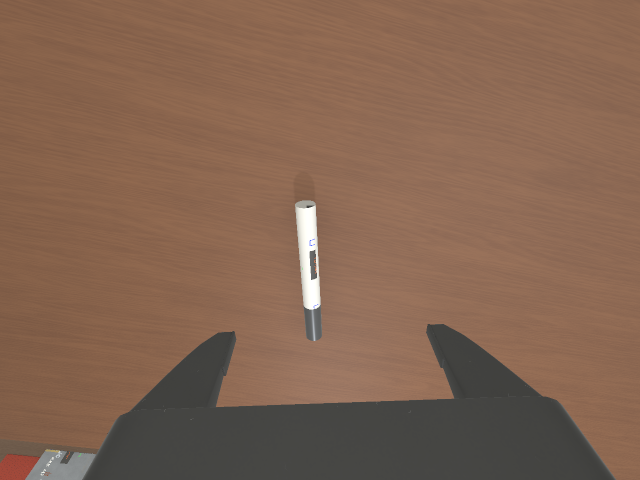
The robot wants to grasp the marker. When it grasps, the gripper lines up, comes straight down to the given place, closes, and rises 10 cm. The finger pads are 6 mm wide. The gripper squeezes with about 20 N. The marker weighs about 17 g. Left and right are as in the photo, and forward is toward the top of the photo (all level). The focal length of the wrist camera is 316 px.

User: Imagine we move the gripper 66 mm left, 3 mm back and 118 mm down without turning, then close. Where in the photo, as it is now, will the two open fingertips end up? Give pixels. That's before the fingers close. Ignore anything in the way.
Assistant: [186, 227] and [298, 223]

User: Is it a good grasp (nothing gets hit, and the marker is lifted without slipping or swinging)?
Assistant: No.

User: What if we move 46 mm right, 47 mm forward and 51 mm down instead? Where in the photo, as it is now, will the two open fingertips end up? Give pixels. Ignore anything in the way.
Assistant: [329, 199] and [495, 193]
